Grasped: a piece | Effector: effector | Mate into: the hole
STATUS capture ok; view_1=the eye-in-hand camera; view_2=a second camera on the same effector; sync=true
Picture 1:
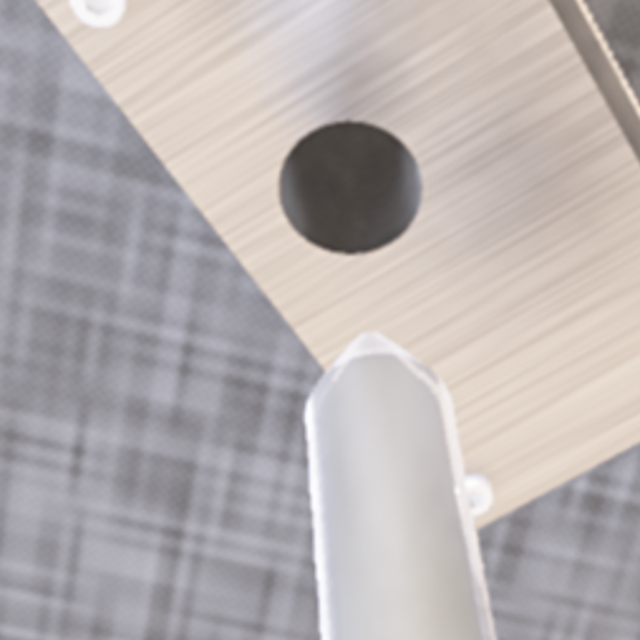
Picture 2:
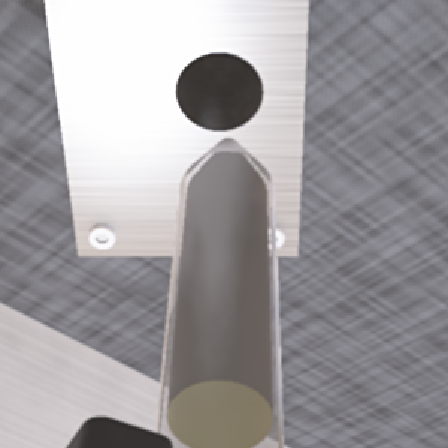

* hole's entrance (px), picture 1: (350, 189)
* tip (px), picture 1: (370, 347)
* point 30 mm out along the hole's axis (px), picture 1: (368, 328)
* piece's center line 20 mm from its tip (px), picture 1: (385, 458)
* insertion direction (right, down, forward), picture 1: [-0.16, -0.65, 0.74]
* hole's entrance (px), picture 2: (219, 92)
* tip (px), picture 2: (228, 147)
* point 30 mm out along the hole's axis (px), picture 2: (214, 185)
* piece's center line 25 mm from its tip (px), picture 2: (225, 242)
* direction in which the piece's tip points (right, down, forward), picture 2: [0.04, -0.63, 0.78]
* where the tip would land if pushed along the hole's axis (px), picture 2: (230, 70)
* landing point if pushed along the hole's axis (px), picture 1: (355, 229)

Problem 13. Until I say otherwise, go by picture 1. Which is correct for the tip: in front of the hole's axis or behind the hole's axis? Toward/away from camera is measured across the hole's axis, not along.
behind

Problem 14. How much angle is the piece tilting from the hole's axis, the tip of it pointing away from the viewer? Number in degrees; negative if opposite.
0.0

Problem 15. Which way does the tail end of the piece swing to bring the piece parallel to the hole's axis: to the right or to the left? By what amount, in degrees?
0.0 degrees

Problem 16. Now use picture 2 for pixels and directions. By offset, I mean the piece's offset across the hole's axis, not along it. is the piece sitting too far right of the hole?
yes

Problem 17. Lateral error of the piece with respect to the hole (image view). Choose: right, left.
Right
